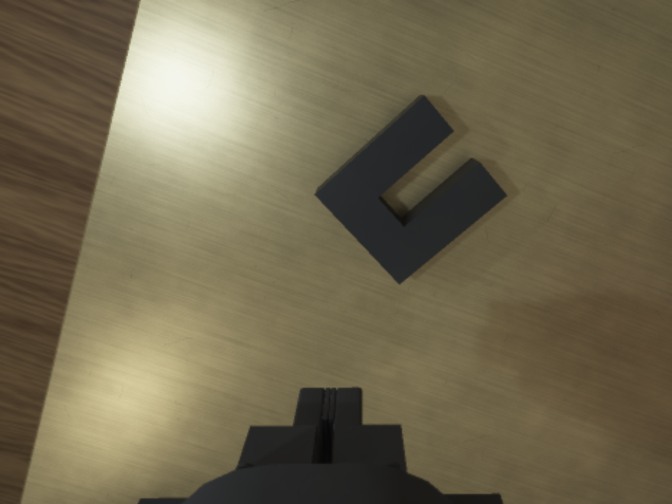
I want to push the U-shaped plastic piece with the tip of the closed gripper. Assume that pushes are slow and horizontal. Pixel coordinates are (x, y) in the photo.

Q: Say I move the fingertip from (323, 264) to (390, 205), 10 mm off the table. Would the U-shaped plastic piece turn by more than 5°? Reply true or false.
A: false
